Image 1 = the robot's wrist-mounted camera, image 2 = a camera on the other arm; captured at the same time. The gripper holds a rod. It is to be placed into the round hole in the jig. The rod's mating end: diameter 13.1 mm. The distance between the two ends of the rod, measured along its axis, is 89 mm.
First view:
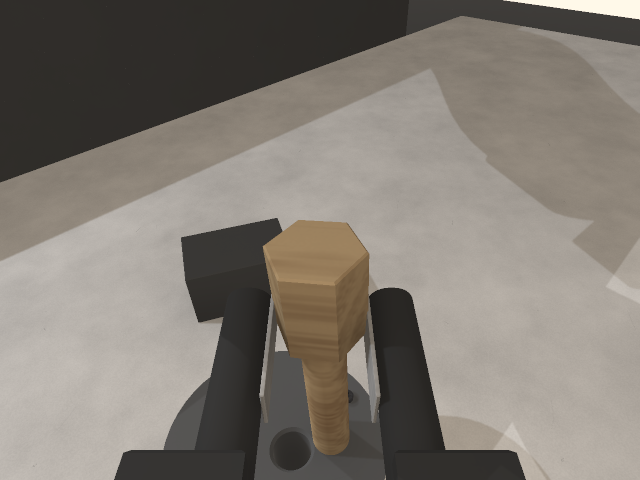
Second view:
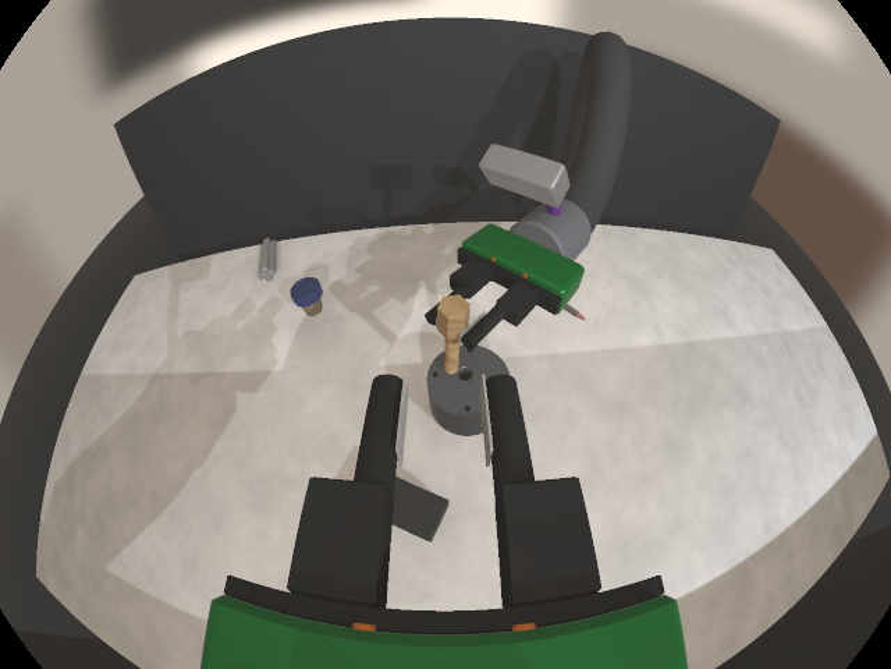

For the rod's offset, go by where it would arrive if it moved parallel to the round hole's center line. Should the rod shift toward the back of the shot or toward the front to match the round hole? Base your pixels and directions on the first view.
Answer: Toward the front

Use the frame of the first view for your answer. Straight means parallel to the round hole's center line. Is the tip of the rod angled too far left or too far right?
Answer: Too far right

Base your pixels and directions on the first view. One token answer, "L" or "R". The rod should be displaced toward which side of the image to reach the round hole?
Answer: L

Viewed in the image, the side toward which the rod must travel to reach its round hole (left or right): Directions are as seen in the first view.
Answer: Left
